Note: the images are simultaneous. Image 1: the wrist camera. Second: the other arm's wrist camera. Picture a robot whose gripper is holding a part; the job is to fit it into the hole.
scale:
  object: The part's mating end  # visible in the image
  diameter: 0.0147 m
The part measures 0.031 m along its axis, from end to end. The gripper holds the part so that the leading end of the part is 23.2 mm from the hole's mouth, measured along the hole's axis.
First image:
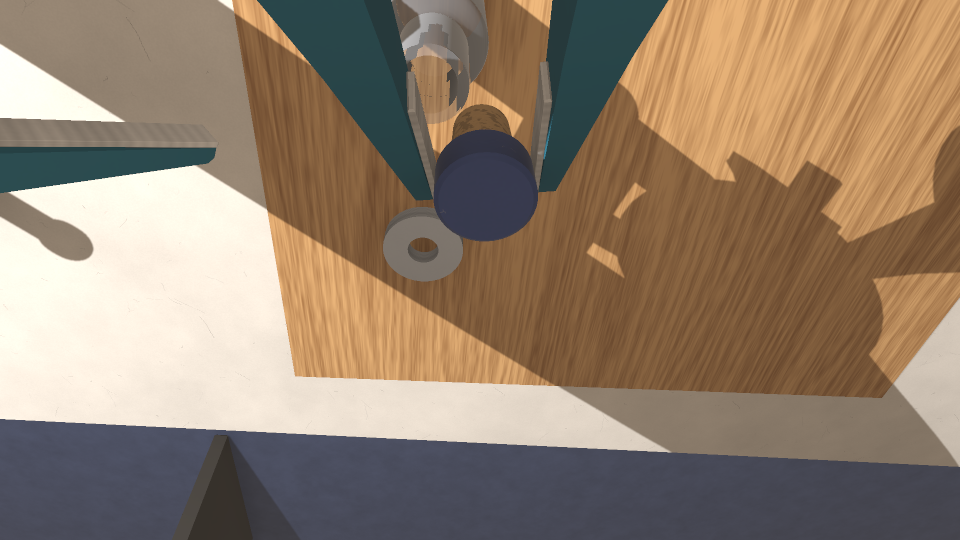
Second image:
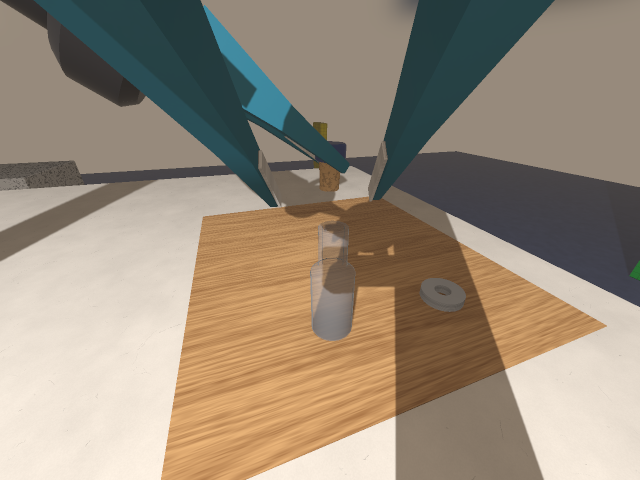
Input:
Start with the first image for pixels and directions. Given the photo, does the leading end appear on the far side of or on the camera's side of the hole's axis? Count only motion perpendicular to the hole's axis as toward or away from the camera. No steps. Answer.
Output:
Far side
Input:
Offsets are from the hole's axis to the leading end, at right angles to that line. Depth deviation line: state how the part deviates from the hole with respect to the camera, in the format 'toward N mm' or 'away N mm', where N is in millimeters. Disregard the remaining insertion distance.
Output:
away 1.9 mm
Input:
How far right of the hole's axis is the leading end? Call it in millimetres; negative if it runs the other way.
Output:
13.5
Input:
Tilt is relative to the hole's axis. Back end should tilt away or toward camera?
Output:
toward
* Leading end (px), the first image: (481, 131)
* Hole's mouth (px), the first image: (428, 85)
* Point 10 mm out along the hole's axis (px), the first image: (426, 99)
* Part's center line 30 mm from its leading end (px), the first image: (485, 199)
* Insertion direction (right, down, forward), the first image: [-0.02, -0.61, 0.79]
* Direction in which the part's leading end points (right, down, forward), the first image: [-0.03, -0.63, 0.77]
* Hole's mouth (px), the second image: (333, 226)
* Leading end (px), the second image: (329, 189)
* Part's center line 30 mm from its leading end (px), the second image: (330, 143)
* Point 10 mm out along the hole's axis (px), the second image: (333, 213)
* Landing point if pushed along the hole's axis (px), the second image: (328, 219)
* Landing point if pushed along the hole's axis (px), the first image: (479, 95)
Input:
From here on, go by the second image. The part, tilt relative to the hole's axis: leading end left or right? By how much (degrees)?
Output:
Left, 2°
